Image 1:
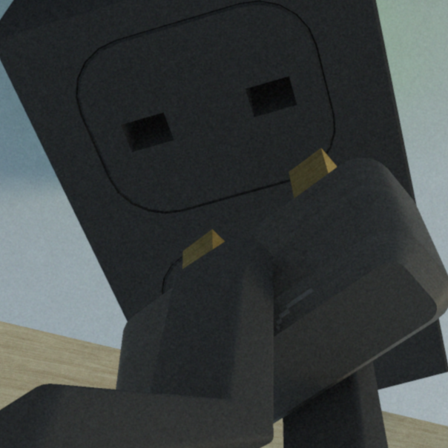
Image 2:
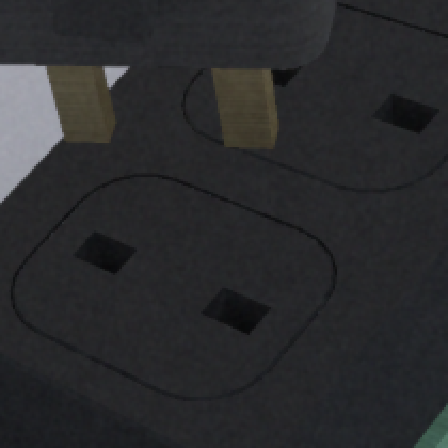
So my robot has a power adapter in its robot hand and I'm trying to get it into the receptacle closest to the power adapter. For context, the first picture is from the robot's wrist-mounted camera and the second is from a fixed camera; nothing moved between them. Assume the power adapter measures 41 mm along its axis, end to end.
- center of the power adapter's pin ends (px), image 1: (257, 207)
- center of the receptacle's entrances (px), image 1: (209, 114)
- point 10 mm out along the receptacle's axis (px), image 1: (209, 139)
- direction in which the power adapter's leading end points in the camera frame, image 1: [-0.09, -0.55, 0.83]
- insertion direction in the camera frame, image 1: [-0.09, -0.55, 0.83]
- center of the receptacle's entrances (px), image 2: (168, 280)
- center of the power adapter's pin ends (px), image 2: (170, 137)
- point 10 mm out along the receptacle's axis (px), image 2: (157, 232)
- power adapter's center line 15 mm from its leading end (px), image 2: (153, 55)
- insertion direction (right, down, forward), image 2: [0.30, 0.64, 0.71]
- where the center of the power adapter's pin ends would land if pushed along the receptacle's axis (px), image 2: (186, 219)
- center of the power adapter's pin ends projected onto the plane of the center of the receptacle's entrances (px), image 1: (252, 161)
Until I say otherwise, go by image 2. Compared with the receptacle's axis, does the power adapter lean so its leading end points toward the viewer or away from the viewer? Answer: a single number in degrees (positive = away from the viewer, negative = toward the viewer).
0
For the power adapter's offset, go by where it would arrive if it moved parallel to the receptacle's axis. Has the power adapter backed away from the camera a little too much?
Yes
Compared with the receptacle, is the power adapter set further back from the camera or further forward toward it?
Further back
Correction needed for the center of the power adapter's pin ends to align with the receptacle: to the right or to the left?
left
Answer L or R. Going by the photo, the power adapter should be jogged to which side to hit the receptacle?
L
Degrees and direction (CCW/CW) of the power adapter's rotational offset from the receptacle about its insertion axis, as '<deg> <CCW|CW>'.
23 CCW
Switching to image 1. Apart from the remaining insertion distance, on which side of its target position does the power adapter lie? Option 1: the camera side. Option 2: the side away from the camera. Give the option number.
2
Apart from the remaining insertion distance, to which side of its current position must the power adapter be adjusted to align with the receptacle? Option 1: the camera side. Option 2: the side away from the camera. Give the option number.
1
